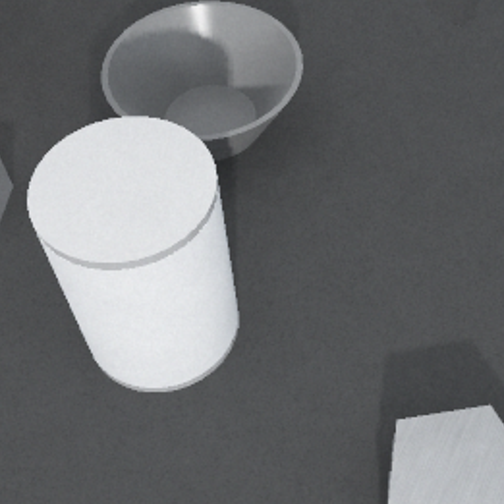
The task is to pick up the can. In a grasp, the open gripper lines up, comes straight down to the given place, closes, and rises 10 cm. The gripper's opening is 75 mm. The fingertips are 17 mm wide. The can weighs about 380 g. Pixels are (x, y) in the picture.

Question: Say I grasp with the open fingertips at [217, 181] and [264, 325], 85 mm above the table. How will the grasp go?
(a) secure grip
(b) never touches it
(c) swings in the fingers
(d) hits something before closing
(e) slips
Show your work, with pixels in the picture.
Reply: Way in: a finger hits the can at [197, 145].
Answer: d
